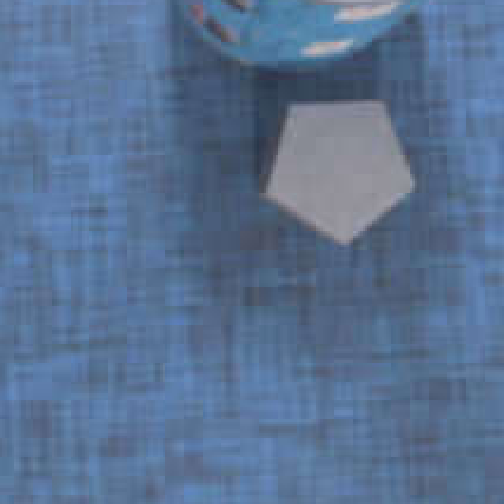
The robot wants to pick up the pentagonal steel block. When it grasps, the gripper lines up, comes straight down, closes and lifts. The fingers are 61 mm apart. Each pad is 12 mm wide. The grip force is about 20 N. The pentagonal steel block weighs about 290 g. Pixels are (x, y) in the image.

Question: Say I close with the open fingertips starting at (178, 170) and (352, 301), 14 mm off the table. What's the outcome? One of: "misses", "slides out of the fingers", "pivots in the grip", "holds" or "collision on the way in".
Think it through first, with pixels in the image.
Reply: Way in: clear.
Between the pads: nothing. They close 3 mm to the side of it.
Answer: misses
